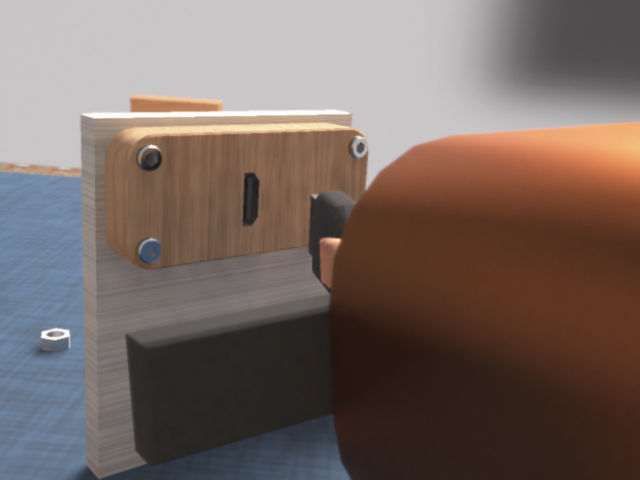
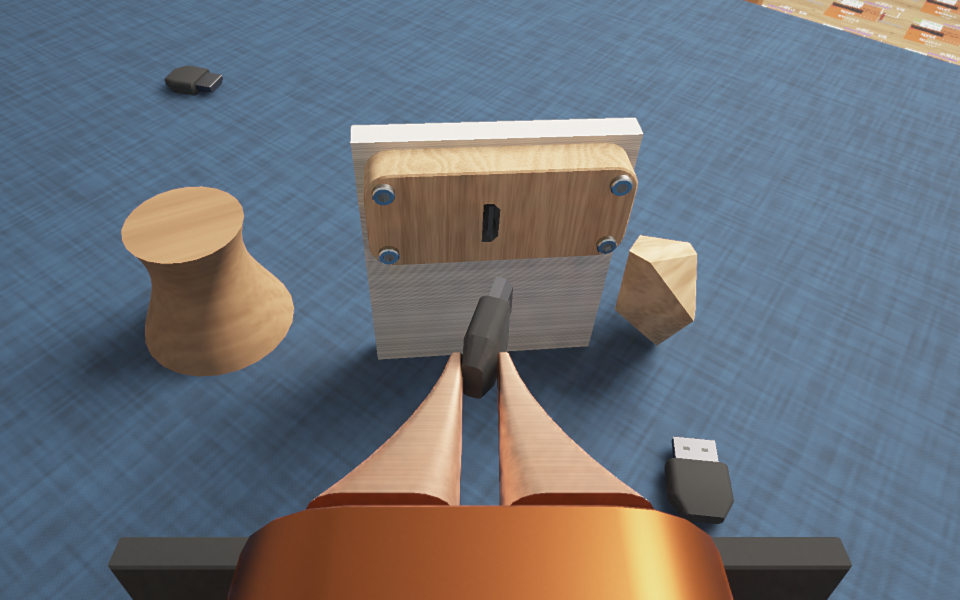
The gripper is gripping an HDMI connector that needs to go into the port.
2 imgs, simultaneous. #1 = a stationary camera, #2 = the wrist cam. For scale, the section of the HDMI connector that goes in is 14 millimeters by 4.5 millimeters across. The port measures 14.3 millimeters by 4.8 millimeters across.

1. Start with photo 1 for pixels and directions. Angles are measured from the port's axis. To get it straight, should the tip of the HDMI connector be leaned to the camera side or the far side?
Lean it 20.9° to the camera side.
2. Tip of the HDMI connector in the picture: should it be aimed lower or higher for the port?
lower
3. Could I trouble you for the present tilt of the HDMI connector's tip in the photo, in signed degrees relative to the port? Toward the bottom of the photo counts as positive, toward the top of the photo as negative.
-9.7°
